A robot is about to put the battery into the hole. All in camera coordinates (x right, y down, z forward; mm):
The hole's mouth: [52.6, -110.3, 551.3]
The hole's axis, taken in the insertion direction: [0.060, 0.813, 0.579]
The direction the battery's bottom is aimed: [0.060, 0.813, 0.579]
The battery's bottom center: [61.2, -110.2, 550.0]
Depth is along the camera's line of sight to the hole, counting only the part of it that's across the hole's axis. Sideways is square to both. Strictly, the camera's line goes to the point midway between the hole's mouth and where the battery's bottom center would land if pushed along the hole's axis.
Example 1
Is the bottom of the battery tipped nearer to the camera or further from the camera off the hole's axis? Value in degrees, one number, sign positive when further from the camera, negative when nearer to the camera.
0

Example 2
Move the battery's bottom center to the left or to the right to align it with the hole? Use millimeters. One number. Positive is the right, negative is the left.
-8.7

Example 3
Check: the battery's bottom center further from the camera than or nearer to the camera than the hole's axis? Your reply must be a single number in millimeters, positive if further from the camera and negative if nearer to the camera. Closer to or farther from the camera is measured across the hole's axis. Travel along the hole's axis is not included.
-0.4
